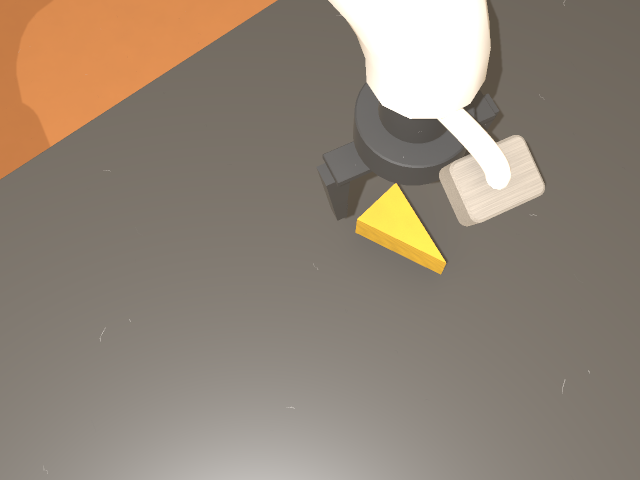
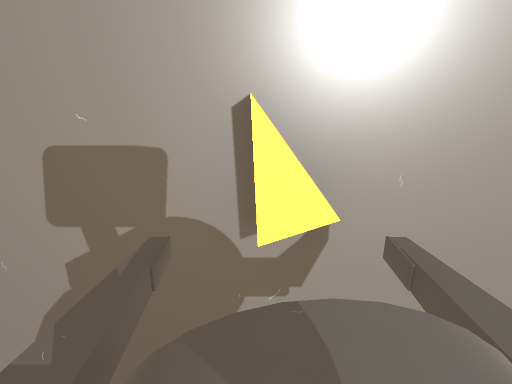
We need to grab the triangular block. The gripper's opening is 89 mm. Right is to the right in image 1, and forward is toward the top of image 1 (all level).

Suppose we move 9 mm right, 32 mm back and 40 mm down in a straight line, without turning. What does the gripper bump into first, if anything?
Nothing
